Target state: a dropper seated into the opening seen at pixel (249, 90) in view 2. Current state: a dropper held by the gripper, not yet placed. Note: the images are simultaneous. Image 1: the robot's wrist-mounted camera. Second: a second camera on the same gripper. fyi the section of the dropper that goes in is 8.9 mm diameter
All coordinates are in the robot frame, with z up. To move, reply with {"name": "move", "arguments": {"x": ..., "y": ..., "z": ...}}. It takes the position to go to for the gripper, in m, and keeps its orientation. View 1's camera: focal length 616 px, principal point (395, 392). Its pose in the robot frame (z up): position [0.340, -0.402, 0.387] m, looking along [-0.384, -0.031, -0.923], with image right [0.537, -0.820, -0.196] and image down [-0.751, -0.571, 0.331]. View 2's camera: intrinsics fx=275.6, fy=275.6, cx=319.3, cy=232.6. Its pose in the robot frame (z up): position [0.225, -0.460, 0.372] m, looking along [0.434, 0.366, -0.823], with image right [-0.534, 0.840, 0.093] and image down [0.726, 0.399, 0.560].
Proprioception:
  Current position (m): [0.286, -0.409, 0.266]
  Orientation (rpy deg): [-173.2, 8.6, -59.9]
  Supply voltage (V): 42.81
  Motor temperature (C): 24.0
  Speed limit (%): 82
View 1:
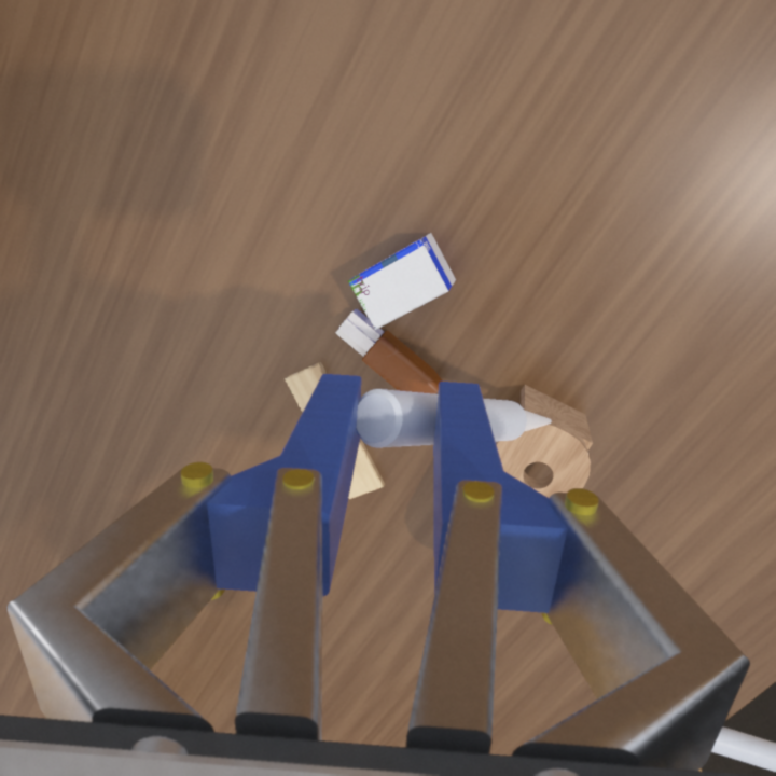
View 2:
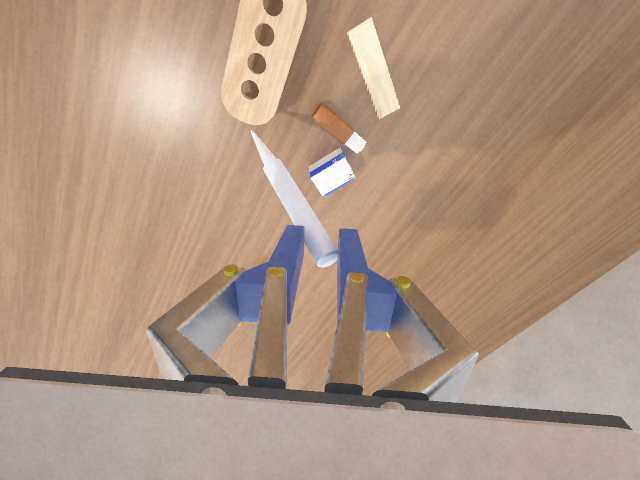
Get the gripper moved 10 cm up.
{"name": "move", "arguments": {"x": 0.286, "y": -0.409, "z": 0.366}}
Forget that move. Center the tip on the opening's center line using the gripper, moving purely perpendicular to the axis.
{"name": "move", "arguments": {"x": 0.265, "y": -0.420, "z": 0.266}}
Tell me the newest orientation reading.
[-173.2, 8.6, -59.9]
